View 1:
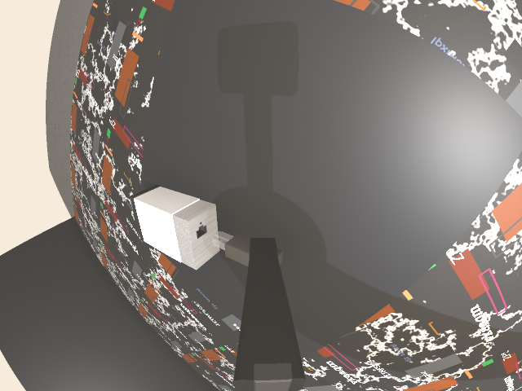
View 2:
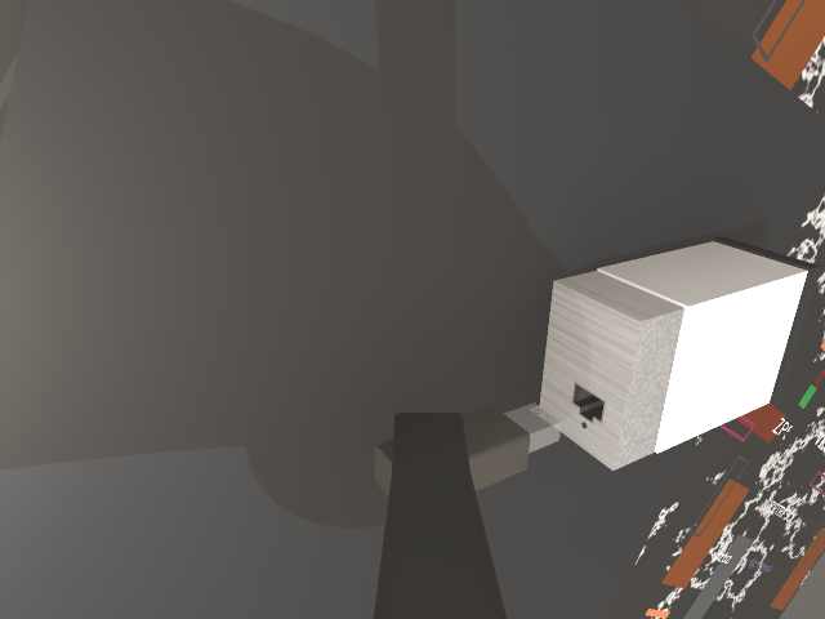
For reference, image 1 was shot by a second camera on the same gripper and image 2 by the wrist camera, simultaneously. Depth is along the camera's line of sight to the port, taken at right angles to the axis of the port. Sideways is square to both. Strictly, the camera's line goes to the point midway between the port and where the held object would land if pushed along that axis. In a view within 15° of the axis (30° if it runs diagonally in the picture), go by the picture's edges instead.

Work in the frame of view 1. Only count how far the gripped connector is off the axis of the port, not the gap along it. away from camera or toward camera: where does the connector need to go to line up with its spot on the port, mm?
away from camera, 1.0 mm
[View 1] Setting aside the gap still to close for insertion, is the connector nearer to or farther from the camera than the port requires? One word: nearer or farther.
nearer
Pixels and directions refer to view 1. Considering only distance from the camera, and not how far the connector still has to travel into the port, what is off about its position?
It is too close to the camera
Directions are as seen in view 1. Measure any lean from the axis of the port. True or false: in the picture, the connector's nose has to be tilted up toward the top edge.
False
